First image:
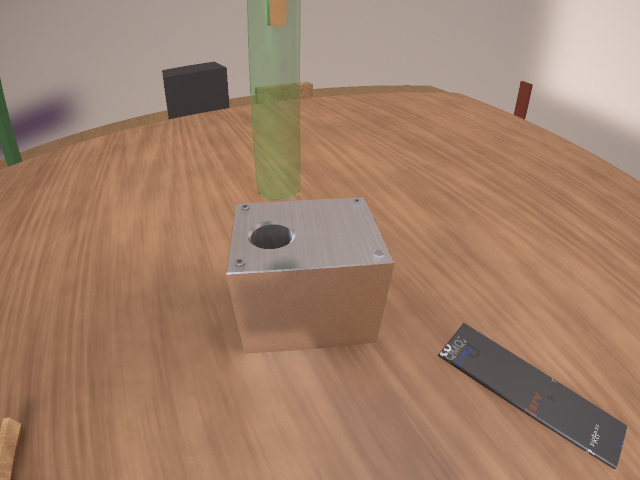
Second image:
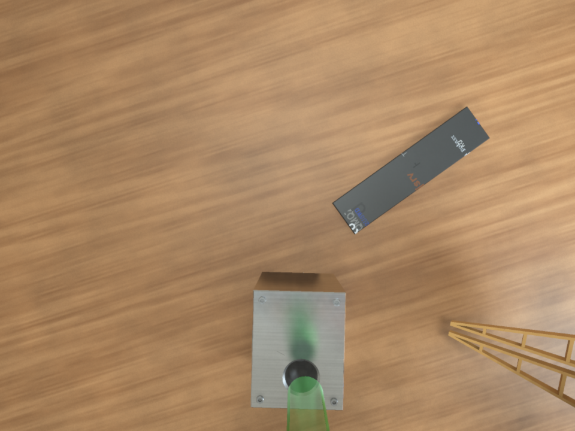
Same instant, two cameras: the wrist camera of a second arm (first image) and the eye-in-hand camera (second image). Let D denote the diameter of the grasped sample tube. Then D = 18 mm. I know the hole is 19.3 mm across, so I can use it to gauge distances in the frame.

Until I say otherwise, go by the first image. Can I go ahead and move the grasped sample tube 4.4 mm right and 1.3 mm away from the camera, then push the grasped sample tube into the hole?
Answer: Not yet. That move goes the wrong way. Move the grasped sample tube 4.4 mm left and 1.3 mm away from the camera. Then slide it straight in.
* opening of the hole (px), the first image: [271, 234]
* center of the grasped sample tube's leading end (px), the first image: [278, 190]
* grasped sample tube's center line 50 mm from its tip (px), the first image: [274, 67]
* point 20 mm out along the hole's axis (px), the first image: [268, 195]
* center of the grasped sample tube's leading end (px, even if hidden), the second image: [305, 392]
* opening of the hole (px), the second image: [301, 377]
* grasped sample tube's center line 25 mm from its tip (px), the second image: [307, 426]
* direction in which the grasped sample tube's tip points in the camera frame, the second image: [0.01, -0.01, 1.00]
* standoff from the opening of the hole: 22.9 mm
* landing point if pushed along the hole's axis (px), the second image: [303, 370]
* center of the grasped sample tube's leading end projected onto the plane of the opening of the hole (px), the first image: [281, 235]
